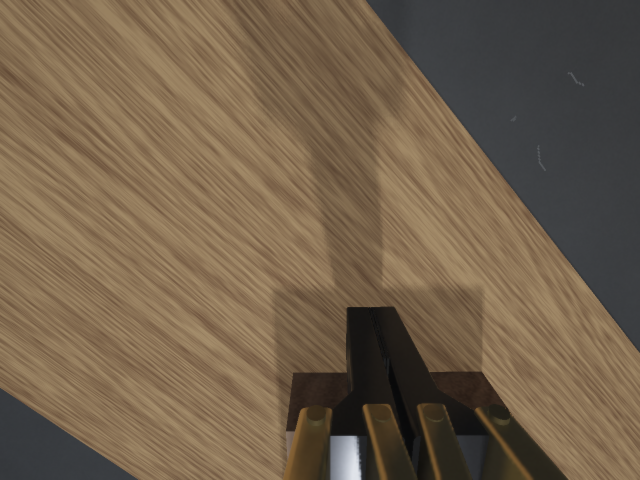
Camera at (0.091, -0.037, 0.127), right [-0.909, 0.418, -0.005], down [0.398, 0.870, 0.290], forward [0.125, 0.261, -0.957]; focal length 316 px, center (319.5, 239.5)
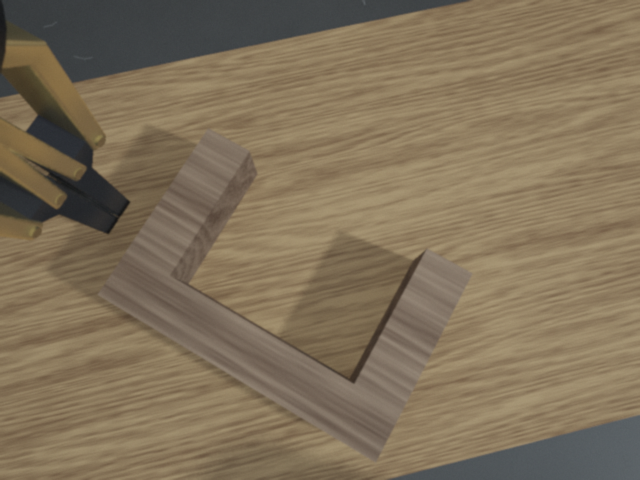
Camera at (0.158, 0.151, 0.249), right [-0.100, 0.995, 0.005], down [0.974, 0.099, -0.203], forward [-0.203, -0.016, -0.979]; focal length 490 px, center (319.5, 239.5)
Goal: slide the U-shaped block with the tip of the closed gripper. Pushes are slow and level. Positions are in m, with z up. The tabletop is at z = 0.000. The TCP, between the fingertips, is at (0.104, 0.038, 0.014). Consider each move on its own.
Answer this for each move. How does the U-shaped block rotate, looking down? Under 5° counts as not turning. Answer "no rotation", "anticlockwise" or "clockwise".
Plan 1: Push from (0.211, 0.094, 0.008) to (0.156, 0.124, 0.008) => no rotation
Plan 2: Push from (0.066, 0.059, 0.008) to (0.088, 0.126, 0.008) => clockwise
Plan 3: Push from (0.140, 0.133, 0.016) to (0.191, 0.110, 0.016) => no rotation
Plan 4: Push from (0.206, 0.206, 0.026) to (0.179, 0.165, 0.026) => no rotation
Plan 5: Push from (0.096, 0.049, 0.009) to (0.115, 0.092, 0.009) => no rotation
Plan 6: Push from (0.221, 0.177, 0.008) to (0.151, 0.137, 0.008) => anticlockwise
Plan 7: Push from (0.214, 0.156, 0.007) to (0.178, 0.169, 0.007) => anticlockwise
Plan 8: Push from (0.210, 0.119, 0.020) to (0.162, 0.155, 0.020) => anticlockwise
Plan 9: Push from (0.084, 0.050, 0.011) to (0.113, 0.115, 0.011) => clockwise
